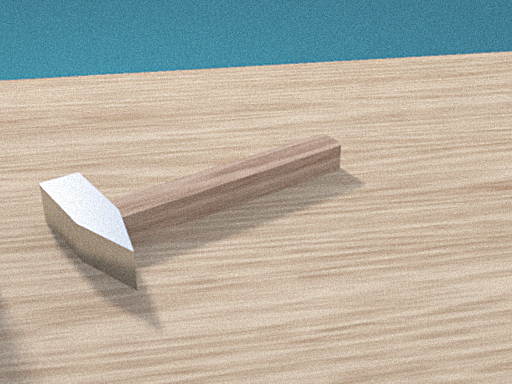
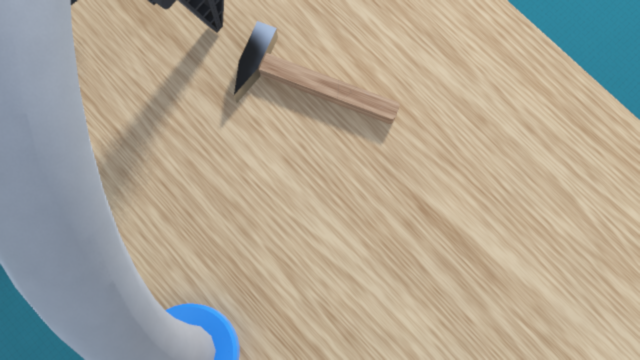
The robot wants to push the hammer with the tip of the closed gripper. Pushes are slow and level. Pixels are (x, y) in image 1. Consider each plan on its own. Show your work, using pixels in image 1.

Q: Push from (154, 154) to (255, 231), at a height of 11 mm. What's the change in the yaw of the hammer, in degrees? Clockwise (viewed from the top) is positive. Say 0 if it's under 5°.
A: Center of mass: (104, 218)
Looking along the push, its line passes 55 mm left of the center of mass.
Pushing on the left turns it clockwise.
Answer: 51

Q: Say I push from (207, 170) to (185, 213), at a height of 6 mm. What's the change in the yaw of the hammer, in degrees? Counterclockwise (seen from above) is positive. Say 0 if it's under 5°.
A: Center of mass: (104, 218)
Looking along the push, its line passes 36 mm left of the center of mass.
Pushing on the left turns it clockwise.
Answer: -29

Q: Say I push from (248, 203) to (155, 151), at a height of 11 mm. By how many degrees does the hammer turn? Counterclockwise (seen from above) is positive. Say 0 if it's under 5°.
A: Center of mass: (104, 218)
Looking along the push, its line passes 63 mm right of the center of mass.
Pushing on the right turns it counterclockwise.
Answer: 52
